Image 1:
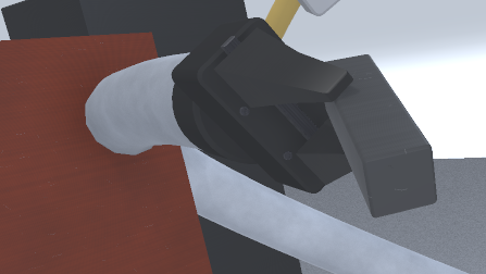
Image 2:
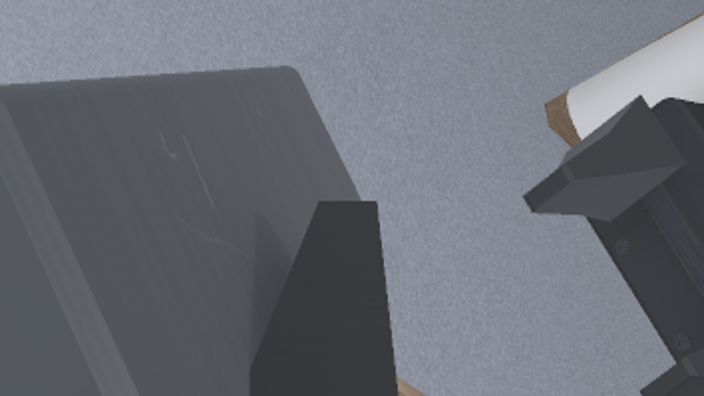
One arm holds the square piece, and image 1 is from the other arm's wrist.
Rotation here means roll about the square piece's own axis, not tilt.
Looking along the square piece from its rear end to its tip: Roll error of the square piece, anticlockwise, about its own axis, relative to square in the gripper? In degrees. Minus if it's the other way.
28
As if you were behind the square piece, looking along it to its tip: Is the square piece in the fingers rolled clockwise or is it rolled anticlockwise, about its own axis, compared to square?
anticlockwise
